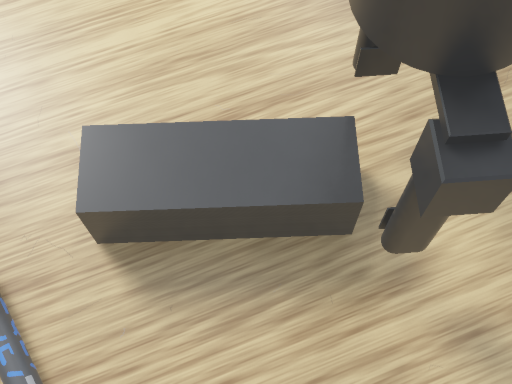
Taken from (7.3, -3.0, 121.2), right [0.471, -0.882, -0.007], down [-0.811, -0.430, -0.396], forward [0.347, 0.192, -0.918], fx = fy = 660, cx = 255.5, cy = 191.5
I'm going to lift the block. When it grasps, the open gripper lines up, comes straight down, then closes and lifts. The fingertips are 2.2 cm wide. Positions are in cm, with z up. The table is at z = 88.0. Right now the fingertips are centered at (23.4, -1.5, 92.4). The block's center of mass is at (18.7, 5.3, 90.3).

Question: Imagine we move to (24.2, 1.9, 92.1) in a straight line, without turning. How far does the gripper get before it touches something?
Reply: About 1.8 cm
